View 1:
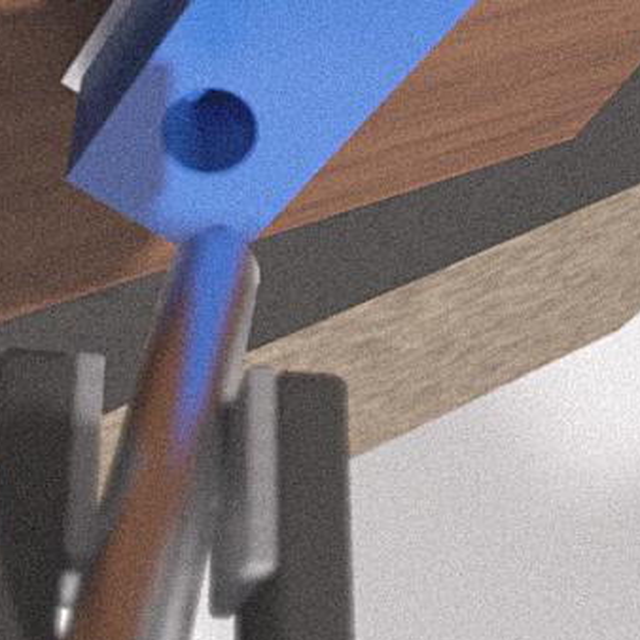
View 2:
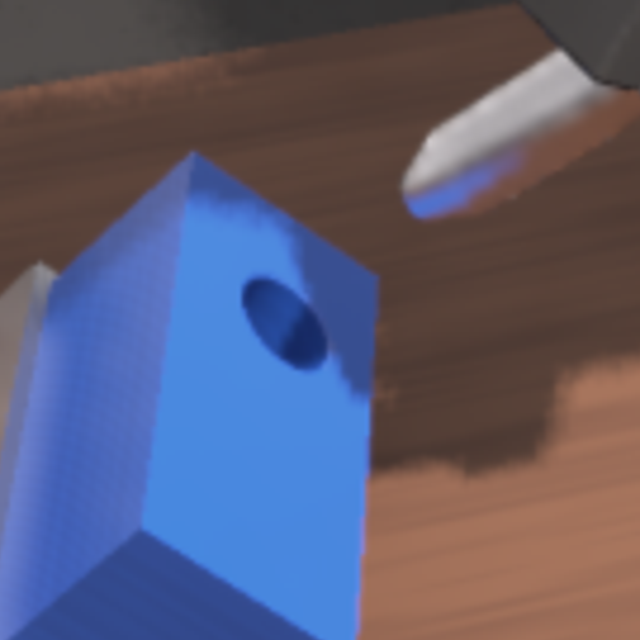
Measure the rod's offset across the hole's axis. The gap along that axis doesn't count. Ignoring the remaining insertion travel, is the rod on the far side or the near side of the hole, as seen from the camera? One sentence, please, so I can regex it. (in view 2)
It is on the near side.
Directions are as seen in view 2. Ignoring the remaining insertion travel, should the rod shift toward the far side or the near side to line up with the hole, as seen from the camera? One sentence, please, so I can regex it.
It should shift toward the far side.
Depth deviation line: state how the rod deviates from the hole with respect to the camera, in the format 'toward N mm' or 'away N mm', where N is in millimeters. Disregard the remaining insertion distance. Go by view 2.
toward 1 mm
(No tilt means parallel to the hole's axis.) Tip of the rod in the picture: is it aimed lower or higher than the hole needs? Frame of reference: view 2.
higher
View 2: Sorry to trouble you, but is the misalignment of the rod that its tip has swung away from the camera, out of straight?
No
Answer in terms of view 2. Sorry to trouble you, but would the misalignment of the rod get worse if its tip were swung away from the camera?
No
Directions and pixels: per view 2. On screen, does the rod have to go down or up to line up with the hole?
Down
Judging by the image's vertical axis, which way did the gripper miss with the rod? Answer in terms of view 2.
Up
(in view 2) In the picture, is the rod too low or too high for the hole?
It's too high in the picture.
